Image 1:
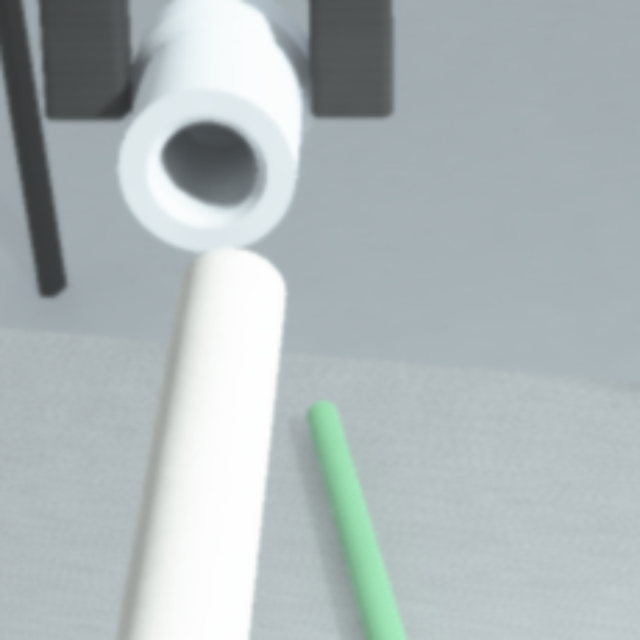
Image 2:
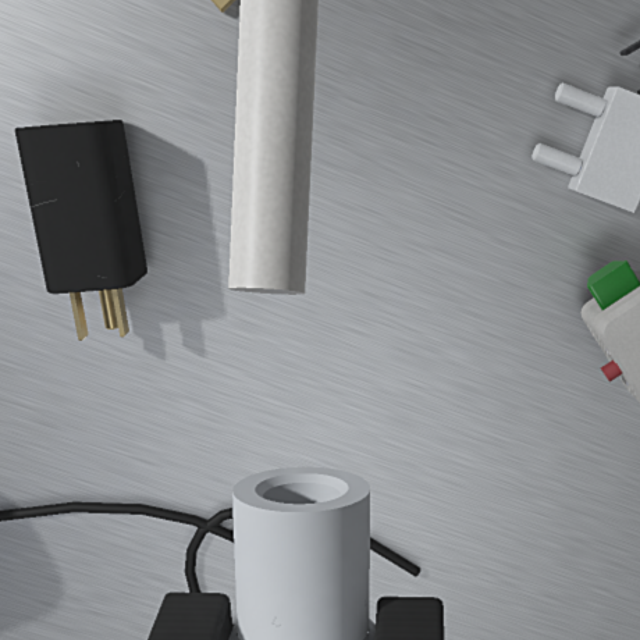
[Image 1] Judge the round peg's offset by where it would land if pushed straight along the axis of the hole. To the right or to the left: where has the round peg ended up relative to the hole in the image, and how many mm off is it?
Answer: To the right, 4.3 mm
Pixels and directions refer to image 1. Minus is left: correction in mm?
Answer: -4.3 mm
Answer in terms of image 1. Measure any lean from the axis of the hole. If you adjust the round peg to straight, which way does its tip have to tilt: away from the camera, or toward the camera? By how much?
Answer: Away from the camera, 12 degrees
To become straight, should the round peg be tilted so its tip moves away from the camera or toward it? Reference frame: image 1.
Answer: It should be tilted so its tip moves away from the camera.
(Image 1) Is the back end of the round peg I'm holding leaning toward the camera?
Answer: No.
